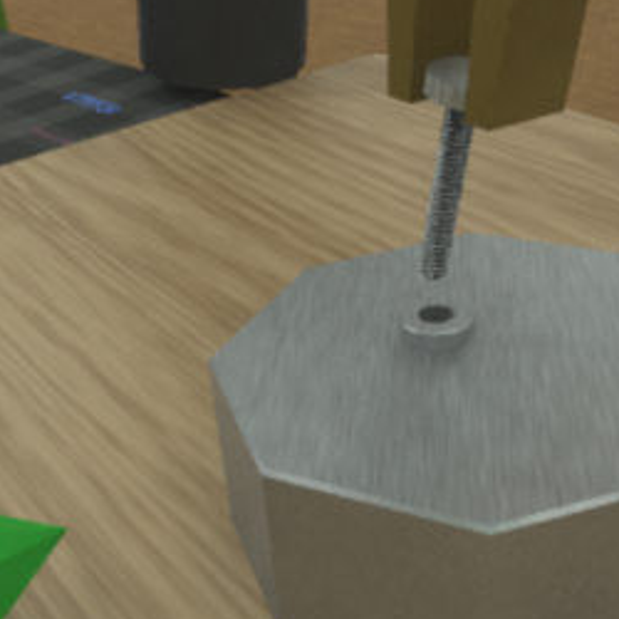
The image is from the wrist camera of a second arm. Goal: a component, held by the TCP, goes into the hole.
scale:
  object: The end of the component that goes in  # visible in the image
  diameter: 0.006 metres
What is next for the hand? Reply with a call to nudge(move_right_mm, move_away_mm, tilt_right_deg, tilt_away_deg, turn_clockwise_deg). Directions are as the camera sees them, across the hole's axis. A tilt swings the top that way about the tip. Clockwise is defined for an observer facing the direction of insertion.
nudge(0.8, 1.0, -10, 5, 0)

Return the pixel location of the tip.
[431, 274]

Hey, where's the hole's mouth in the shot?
[436, 314]

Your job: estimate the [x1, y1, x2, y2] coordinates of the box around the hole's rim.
[417, 305, 454, 323]

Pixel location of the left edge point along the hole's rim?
[417, 314]

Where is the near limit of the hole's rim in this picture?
[436, 323]

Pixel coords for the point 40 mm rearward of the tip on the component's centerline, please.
[465, 85]

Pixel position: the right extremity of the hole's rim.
[454, 313]

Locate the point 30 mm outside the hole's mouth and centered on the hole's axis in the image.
[433, 176]

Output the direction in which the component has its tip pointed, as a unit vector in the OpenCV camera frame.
[-0.06, 0.77, 0.63]

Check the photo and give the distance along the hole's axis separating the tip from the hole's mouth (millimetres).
10 mm

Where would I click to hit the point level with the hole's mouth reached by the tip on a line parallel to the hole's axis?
[432, 316]

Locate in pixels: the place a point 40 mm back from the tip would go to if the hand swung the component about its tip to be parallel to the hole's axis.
[427, 77]
